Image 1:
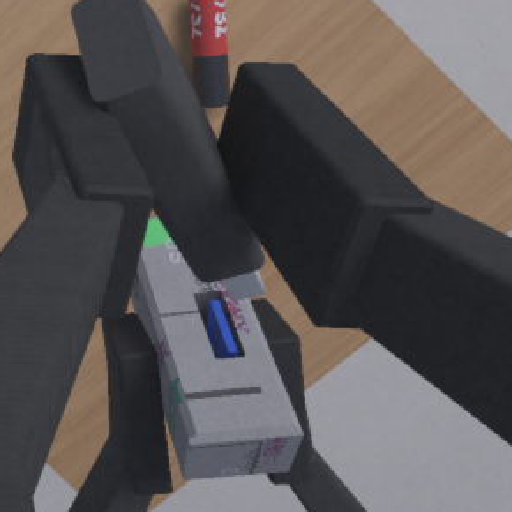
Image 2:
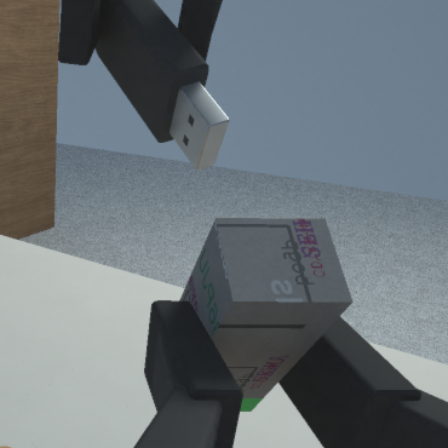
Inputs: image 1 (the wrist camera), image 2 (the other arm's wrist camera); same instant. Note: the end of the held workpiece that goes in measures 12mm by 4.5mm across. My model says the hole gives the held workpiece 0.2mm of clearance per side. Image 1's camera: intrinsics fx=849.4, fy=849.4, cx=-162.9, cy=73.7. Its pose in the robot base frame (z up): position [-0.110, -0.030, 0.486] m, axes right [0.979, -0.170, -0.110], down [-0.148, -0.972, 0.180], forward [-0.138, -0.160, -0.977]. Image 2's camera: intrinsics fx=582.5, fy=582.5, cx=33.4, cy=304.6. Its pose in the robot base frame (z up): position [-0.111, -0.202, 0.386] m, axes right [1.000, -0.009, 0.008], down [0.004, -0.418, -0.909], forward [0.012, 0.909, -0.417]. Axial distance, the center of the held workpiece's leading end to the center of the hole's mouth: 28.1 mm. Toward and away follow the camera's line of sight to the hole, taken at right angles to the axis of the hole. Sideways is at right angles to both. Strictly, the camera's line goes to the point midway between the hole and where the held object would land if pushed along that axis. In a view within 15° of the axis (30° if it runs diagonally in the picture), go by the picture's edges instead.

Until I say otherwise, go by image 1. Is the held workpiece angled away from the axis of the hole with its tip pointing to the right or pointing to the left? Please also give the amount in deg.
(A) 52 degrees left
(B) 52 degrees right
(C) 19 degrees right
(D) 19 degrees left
C

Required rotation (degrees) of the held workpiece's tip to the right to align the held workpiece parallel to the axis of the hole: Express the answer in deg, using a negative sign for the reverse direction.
-19

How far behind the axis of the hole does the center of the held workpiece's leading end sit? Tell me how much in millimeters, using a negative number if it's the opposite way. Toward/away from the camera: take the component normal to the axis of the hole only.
-5.6

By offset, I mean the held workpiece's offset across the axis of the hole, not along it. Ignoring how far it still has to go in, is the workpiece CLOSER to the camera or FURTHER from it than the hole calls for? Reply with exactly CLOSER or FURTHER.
CLOSER

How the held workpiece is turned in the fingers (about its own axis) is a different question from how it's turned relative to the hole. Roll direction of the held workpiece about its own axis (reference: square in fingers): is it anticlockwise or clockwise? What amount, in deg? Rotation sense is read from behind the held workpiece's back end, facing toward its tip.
0 degrees
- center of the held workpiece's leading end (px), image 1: (236, 260)
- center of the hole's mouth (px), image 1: (218, 323)
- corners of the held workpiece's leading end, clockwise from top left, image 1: (209, 229), (240, 220), (267, 294), (233, 302)
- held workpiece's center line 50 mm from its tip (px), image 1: (114, 40)
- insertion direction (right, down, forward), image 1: [0.20, 0.70, 0.68]
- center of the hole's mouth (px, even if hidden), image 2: (240, 280)
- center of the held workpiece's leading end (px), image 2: (212, 146)
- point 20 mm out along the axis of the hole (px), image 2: (221, 195)
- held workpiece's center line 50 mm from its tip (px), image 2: (106, 5)
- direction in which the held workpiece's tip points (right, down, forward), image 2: [0.36, 0.80, -0.48]
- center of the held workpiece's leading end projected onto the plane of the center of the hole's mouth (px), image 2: (238, 263)
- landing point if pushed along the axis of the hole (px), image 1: (216, 354)
